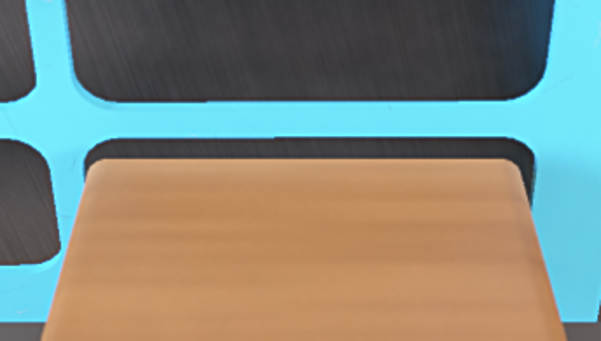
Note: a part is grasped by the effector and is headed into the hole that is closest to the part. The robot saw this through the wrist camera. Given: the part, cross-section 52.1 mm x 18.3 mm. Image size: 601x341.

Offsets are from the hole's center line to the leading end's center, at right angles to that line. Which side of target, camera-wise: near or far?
Near.
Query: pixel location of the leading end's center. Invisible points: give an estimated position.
(303, 212)
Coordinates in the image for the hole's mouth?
(310, 207)
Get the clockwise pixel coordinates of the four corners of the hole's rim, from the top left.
(78, 137), (541, 135), (523, 272), (95, 273)
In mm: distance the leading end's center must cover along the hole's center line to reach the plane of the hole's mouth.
3 mm
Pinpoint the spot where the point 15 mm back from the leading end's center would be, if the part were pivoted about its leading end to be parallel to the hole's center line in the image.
(304, 308)
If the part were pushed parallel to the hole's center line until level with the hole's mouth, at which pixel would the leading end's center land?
(303, 196)
